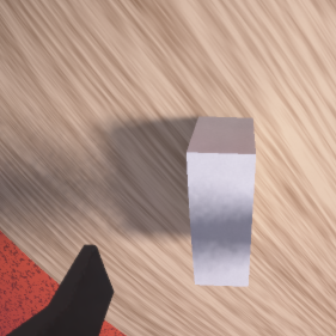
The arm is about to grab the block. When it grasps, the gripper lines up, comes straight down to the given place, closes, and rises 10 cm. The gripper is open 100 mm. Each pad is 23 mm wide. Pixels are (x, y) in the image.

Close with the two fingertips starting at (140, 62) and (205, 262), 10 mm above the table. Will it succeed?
No
